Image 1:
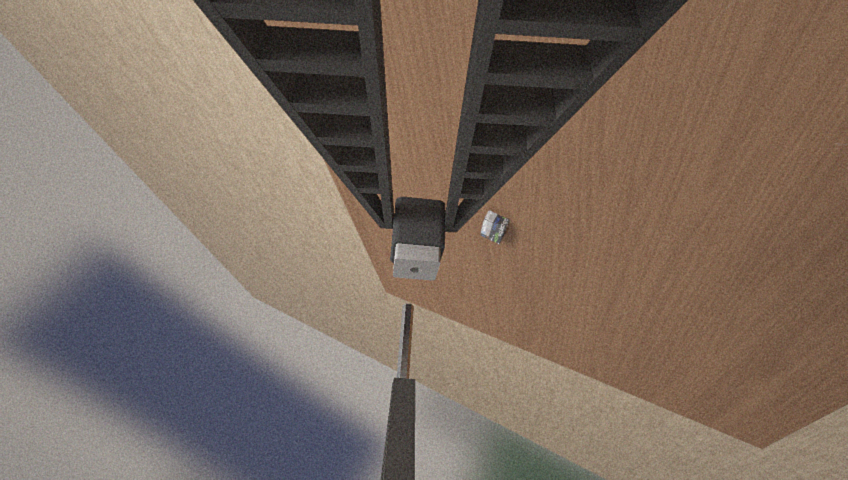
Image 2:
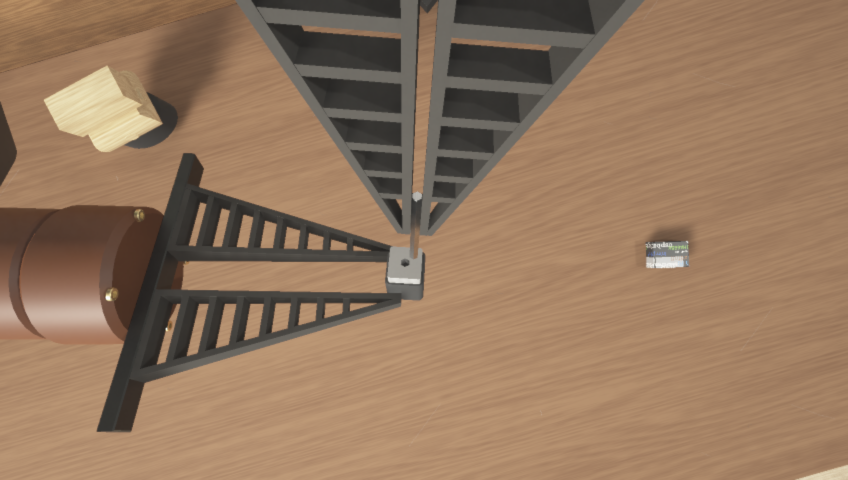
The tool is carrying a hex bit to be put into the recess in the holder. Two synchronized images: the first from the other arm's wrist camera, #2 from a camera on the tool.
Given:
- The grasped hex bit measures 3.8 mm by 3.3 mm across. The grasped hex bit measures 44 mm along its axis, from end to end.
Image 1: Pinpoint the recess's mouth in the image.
(415, 270)
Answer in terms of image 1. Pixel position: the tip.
(408, 304)
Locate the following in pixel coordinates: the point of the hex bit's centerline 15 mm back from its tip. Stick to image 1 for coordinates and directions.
(404, 351)
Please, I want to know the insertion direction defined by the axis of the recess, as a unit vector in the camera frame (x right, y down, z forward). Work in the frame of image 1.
[0.04, -0.86, 0.52]
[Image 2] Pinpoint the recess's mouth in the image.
(405, 262)
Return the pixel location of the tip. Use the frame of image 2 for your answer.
(413, 255)
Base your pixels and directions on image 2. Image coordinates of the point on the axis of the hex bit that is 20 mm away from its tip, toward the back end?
(415, 232)
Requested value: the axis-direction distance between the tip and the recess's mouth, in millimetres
11.0
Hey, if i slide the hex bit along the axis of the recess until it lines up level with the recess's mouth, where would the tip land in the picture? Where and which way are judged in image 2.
(413, 266)
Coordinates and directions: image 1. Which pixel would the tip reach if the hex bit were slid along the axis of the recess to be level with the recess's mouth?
(410, 274)
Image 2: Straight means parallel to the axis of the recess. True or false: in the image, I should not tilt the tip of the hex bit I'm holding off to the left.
True
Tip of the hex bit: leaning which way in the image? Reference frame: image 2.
Left
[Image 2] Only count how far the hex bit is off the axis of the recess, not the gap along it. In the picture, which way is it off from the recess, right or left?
right
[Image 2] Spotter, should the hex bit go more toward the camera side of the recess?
No
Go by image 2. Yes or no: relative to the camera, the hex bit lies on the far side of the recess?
No
